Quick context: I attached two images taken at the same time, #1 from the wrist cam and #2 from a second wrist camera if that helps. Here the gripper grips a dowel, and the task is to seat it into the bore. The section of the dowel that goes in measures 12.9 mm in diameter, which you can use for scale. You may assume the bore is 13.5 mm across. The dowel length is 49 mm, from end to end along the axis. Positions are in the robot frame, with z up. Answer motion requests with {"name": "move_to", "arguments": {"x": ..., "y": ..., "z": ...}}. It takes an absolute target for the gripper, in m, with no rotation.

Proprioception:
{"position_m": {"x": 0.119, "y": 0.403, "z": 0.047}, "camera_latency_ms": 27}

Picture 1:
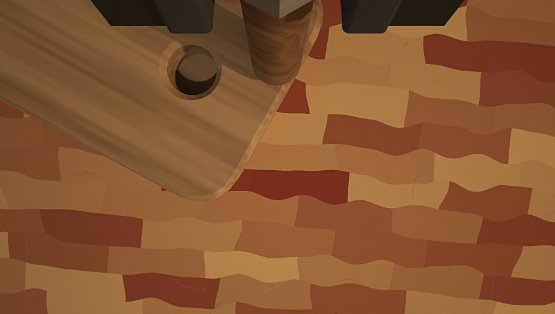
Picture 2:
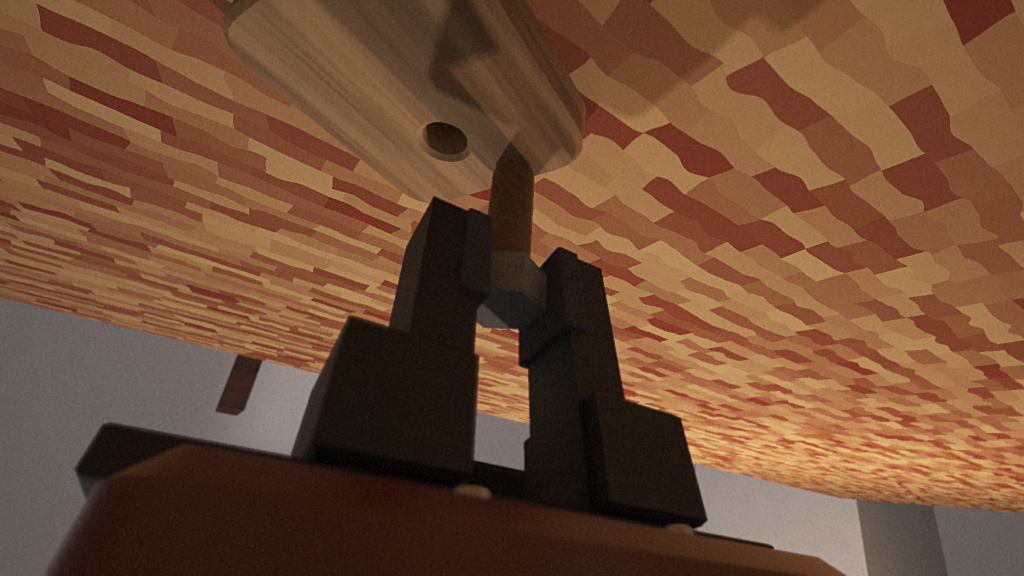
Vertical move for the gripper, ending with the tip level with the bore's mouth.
{"name": "move_to", "arguments": {"x": 0.119, "y": 0.403, "z": 0.046}}
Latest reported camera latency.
27 ms
